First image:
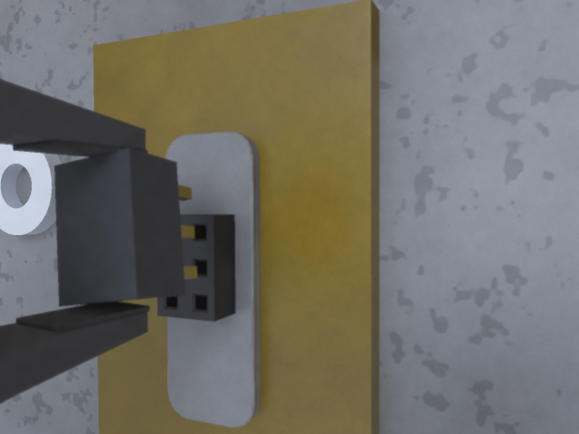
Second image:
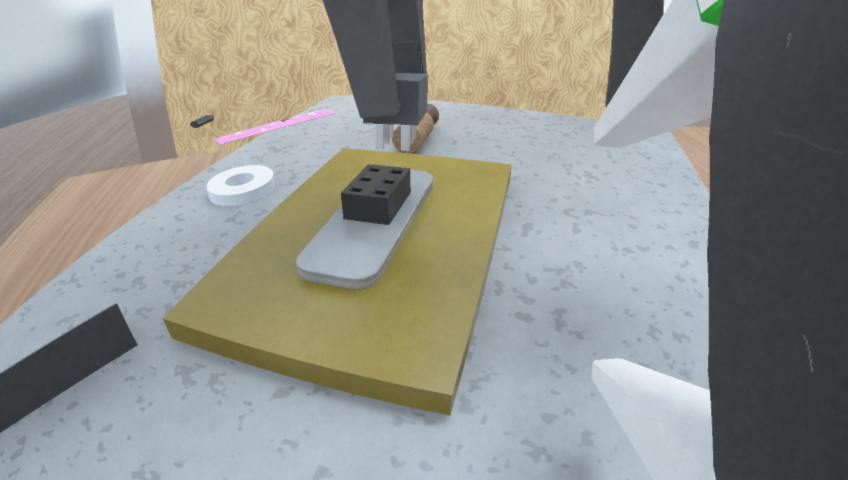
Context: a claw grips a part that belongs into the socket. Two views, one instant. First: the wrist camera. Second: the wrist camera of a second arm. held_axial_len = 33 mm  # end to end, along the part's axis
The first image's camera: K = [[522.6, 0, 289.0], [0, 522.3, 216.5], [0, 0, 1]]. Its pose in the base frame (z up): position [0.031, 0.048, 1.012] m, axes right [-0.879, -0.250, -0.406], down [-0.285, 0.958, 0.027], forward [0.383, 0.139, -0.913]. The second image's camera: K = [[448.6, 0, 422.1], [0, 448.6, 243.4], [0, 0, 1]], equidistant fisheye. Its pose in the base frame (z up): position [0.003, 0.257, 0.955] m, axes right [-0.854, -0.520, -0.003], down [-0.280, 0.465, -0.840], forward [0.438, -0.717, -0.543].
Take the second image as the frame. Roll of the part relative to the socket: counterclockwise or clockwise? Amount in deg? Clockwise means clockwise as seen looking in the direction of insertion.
8.3 degrees counterclockwise

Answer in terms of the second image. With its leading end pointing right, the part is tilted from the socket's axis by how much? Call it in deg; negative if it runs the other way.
-2.3

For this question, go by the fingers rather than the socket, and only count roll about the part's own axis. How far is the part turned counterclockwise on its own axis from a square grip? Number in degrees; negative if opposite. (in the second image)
8.3

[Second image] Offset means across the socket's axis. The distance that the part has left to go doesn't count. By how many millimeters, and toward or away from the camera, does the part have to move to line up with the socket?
8.8 mm toward the camera.

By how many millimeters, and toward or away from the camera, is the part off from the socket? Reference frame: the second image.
8.8 mm away from the camera.

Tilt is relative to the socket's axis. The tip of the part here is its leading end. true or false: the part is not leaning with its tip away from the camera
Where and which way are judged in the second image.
true

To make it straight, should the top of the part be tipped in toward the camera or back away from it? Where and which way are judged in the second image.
It should be tipped 6.0 degrees in toward the camera.
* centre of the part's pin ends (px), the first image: [173, 235]
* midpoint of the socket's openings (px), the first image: [184, 267]
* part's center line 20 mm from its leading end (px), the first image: [128, 231]
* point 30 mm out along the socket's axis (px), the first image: [123, 278]
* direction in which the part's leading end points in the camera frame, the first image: [0.40, 0.09, 0.91]
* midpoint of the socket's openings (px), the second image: [377, 179]
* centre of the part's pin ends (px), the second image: [397, 143]
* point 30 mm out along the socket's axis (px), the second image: [374, 121]
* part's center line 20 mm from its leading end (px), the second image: [397, 103]
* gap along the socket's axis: 15.5 mm
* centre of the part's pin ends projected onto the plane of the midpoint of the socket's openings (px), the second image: [397, 171]
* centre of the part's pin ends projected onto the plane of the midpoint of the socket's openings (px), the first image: [201, 232]

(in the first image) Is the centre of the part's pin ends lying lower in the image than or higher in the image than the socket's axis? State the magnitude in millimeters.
10.6 mm higher

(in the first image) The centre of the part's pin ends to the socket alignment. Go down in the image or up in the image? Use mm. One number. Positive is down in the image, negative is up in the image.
10.6

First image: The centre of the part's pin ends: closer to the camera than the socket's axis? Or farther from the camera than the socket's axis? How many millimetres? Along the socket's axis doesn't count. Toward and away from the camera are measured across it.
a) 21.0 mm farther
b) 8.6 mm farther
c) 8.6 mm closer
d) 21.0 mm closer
c
